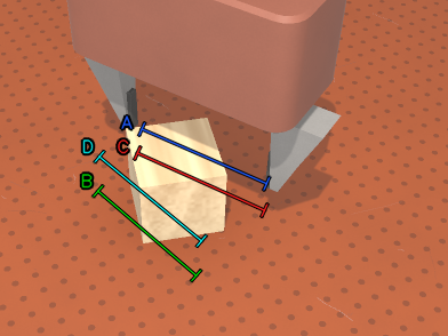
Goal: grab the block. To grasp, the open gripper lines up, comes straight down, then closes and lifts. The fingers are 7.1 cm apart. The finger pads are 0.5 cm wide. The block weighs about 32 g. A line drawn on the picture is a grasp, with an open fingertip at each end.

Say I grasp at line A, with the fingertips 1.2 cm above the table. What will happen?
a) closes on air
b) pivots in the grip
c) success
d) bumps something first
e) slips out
e
